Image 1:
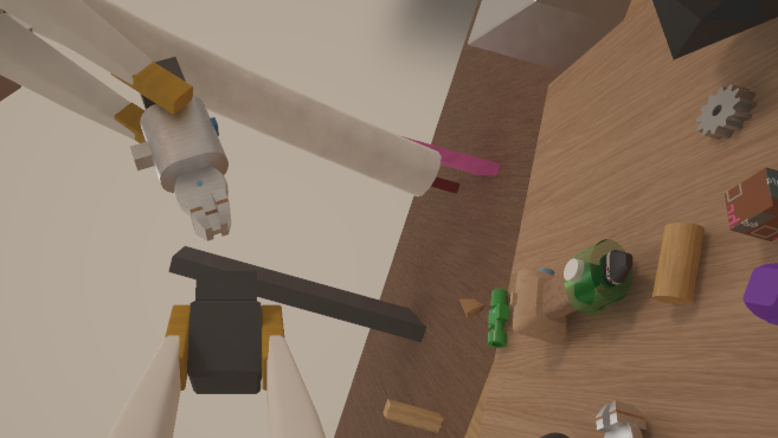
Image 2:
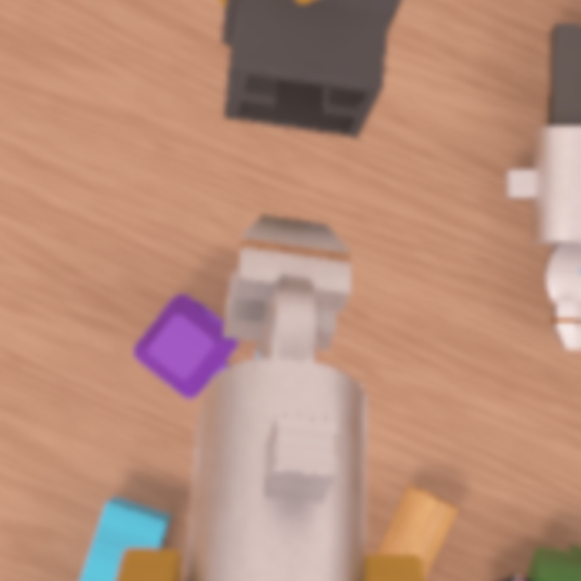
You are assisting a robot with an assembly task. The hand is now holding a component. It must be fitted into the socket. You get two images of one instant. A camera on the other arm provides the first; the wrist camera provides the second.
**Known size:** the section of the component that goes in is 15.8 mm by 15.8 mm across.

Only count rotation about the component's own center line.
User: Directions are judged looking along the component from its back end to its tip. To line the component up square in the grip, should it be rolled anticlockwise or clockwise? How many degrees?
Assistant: anticlockwise, 11 degrees
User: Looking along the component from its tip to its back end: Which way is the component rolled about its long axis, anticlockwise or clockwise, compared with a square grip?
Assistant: anticlockwise
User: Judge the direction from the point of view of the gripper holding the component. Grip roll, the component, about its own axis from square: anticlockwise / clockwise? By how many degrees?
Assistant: clockwise, 11 degrees
